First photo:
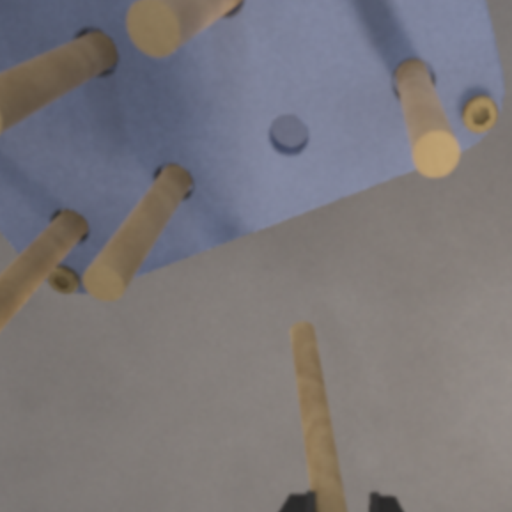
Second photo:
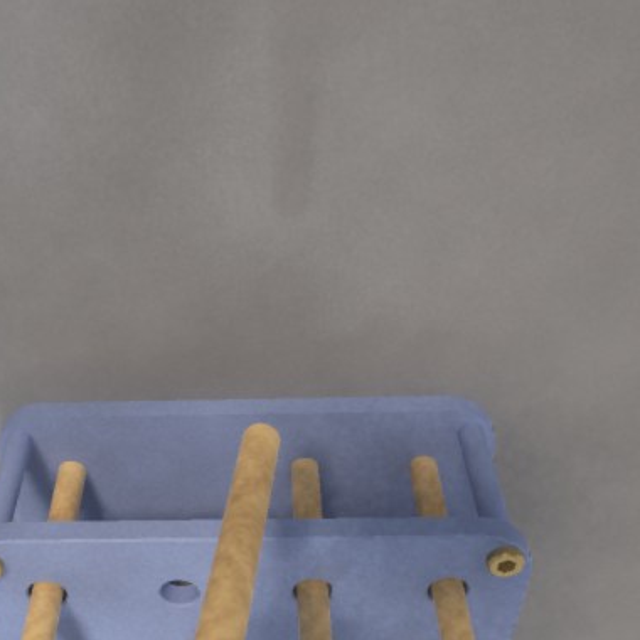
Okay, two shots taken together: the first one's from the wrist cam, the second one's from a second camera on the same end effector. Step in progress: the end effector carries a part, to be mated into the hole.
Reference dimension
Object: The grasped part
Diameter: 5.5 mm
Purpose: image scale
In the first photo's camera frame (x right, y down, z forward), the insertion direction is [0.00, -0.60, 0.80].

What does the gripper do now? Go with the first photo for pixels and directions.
Tilt the part's back end 10.6 degrees to the left and 2.5 degrees nearer to the camera, pivoting on its leading end. Shift the part 10 mm to the left and 40 mm nearer to the camera. Then guide it straight in.
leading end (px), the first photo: (302, 331)
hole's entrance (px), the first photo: (287, 135)
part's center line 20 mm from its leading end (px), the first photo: (312, 395)
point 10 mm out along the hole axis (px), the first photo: (281, 153)
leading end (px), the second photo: (261, 439)
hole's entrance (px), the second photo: (179, 593)
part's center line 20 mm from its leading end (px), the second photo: (243, 525)
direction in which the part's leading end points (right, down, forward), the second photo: [0.15, -0.57, 0.81]
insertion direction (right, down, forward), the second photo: [0.02, -0.69, 0.73]
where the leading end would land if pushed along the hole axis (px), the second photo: (261, 431)
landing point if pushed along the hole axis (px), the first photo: (303, 326)
